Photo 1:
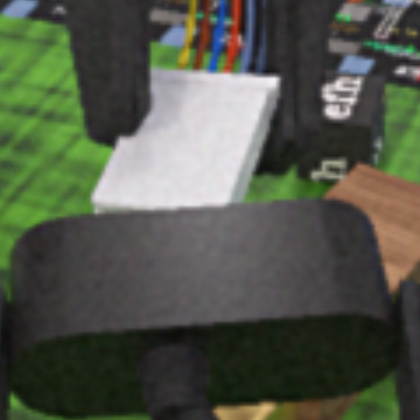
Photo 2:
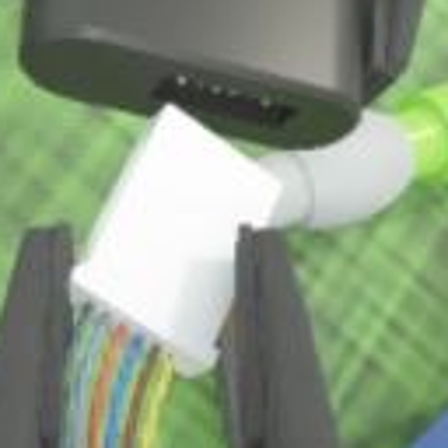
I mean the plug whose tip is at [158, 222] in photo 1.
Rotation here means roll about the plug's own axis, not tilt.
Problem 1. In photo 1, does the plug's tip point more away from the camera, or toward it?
Toward

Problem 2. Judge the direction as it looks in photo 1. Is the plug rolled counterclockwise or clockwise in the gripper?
Counterclockwise

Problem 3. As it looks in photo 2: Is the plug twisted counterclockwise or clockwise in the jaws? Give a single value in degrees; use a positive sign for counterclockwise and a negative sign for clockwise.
-29.3

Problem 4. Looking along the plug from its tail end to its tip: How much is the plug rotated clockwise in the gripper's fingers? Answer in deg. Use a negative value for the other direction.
29.3
